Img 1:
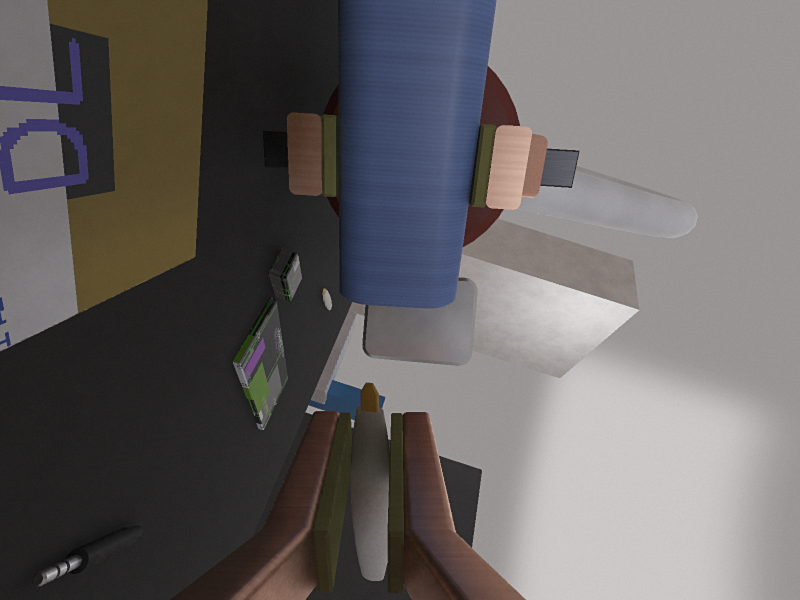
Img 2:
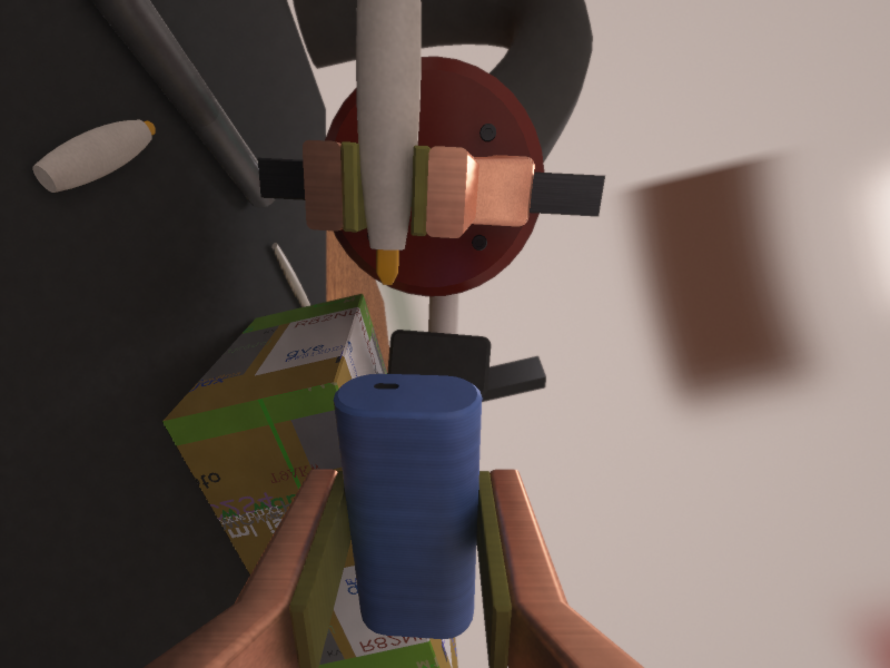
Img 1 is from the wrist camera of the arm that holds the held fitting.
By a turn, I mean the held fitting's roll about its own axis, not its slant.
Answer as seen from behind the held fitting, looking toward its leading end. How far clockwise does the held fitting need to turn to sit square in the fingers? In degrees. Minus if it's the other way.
+12
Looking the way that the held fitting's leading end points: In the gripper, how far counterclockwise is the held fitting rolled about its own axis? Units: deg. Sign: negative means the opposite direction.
+12
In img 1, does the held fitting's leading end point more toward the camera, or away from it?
toward
